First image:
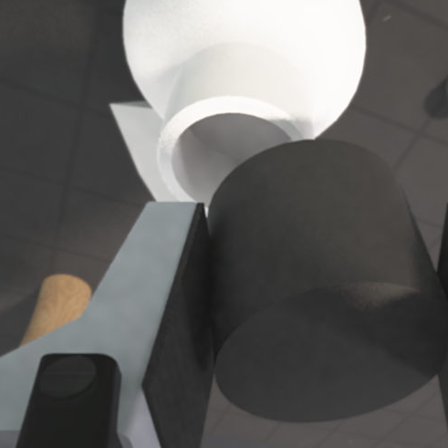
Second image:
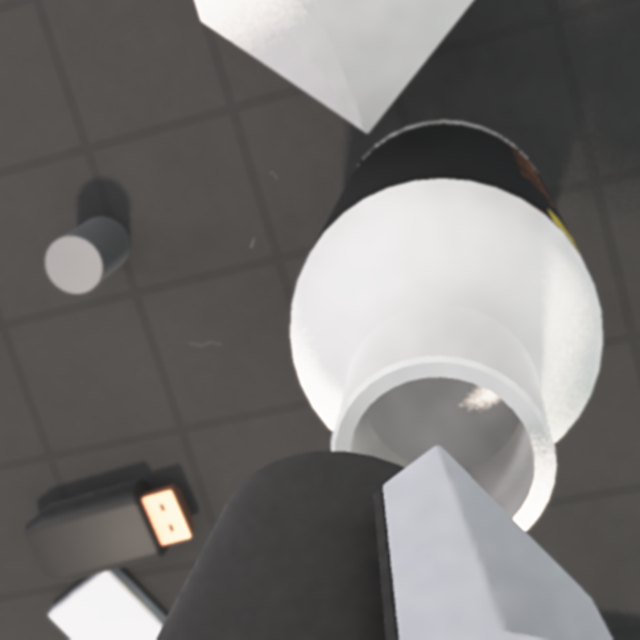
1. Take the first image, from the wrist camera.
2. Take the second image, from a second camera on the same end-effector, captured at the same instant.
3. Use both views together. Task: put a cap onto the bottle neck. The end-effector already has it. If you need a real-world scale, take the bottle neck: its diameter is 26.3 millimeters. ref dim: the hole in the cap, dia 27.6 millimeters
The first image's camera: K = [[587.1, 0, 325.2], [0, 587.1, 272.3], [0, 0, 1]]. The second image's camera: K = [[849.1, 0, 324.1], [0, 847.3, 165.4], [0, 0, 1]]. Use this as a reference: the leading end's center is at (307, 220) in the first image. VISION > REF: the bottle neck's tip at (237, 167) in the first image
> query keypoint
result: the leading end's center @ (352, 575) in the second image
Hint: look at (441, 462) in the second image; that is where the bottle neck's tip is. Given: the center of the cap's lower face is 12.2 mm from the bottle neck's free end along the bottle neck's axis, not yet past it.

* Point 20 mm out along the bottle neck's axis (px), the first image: (230, 255)
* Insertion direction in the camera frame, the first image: [-0.05, -0.75, 0.66]
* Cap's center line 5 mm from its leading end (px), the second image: (342, 611)
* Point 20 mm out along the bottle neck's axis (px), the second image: (439, 575)
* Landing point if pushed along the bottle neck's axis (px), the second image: (363, 508)
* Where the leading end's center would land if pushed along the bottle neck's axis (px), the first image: (305, 170)
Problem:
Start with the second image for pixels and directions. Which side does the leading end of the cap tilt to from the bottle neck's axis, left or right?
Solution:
Right
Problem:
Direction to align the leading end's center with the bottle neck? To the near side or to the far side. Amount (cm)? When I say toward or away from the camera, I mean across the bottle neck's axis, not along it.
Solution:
Near side, 0.7 cm
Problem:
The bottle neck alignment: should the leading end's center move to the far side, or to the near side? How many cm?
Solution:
Near side, 0.7 cm
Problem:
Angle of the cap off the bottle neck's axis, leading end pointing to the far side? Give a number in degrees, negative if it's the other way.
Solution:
-5
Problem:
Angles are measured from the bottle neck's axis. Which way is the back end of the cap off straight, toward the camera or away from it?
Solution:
Away from the camera, by 5°.
